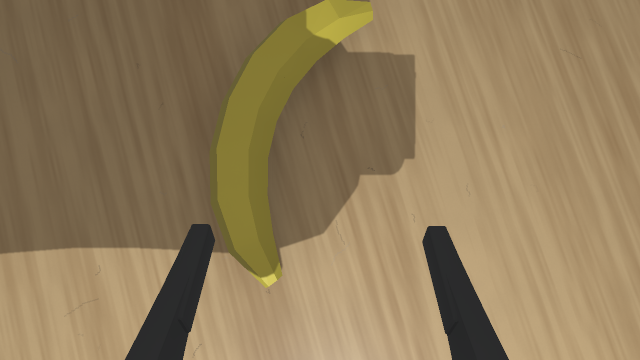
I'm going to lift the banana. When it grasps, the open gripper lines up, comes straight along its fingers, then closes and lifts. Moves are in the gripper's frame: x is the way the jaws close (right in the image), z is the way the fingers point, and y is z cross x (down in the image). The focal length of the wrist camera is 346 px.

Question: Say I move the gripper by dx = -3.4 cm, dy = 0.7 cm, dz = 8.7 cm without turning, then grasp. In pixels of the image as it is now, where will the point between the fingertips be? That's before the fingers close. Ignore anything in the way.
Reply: [261, 118]

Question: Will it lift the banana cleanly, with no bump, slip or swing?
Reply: Yes
